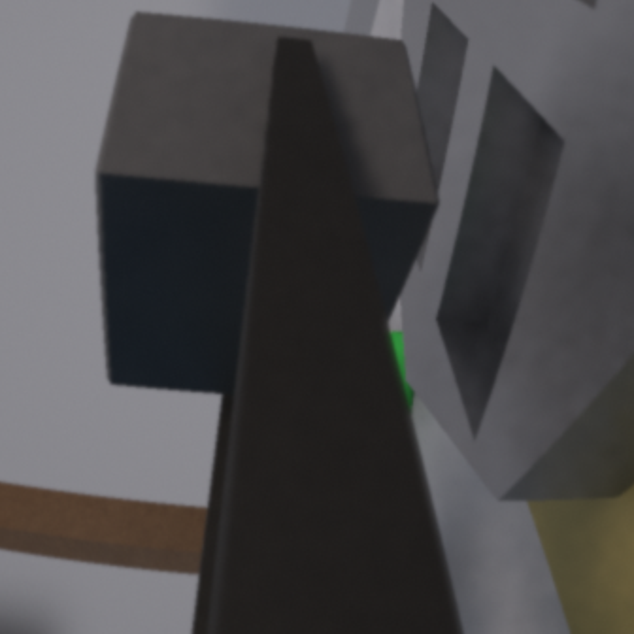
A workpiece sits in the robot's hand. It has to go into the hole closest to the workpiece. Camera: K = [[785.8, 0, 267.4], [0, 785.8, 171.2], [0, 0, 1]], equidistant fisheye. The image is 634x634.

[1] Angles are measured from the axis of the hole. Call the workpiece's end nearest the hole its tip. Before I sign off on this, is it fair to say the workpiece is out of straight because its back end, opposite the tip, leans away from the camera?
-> No

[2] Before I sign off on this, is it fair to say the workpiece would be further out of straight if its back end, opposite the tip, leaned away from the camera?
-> No

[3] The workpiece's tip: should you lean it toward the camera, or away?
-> toward

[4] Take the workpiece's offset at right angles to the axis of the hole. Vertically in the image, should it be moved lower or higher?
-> Lower

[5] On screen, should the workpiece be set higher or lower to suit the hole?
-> lower

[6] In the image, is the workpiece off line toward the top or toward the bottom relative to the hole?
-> Toward the top
